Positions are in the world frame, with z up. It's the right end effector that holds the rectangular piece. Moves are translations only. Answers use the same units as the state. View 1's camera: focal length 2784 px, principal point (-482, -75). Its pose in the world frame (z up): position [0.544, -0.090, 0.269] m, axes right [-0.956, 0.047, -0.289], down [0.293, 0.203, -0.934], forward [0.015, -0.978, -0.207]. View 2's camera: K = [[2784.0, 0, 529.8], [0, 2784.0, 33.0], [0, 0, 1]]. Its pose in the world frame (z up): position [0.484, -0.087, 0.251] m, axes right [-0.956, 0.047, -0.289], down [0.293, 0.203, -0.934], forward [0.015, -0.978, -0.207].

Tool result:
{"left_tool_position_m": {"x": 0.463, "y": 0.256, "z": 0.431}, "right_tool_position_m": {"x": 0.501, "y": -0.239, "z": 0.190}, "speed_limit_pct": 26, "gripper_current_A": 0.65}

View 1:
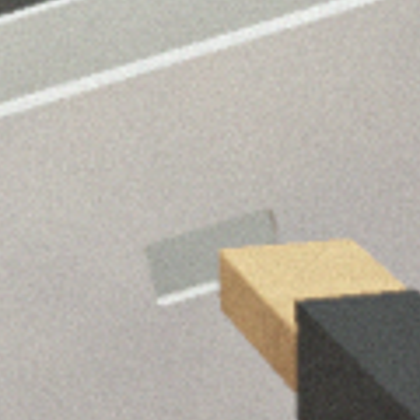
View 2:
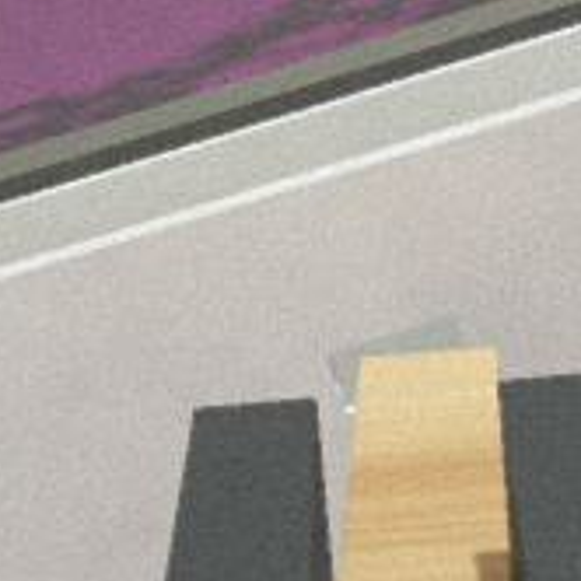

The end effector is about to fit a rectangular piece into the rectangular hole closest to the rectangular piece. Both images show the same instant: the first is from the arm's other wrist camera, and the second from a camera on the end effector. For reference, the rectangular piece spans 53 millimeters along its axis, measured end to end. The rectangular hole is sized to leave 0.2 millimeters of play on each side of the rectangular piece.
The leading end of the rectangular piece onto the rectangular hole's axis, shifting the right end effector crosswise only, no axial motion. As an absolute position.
{"x": 0.503, "y": -0.239, "z": 0.189}
